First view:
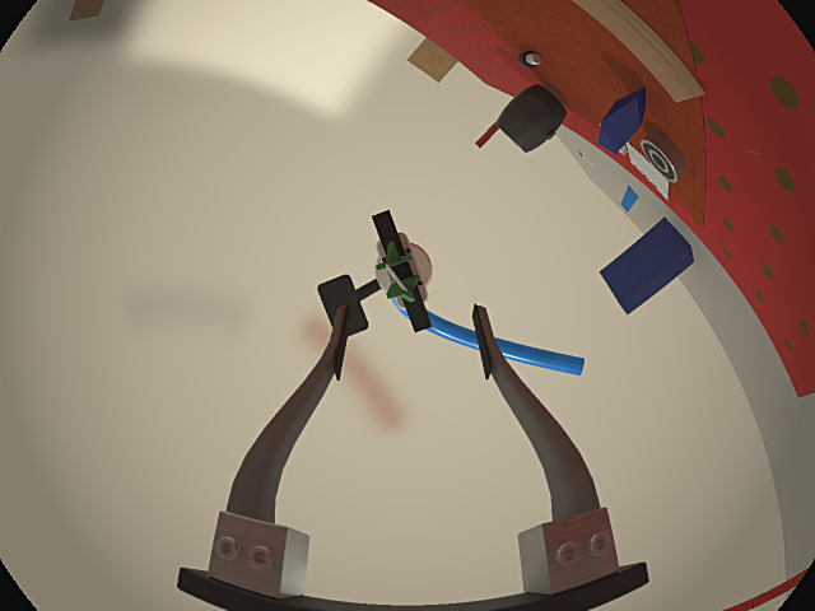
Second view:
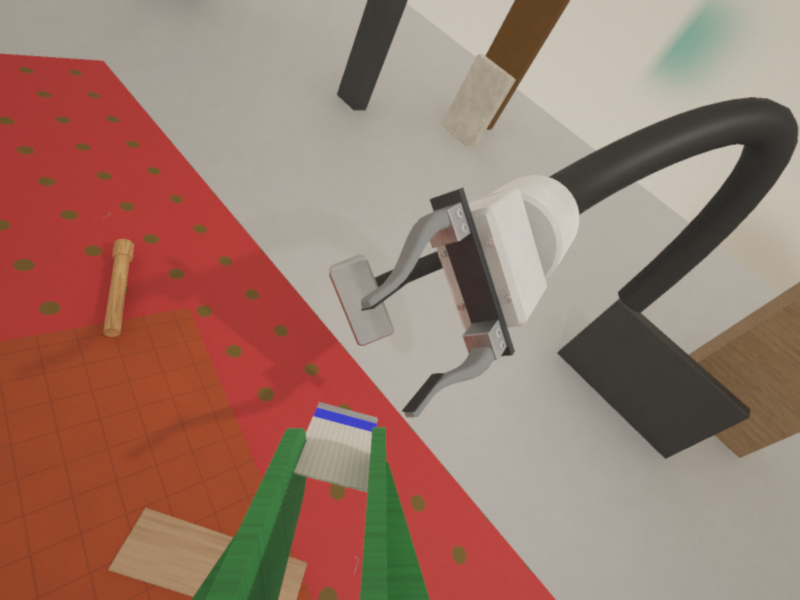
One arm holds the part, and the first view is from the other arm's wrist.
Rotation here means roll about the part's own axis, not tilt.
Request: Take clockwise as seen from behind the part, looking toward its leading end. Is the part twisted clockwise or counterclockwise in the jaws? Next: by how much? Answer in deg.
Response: Clockwise, 16.4°
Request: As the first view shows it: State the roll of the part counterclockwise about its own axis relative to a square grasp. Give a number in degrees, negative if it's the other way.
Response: 16.4
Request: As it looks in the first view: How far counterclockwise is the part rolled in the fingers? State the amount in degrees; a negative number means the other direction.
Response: 16.4
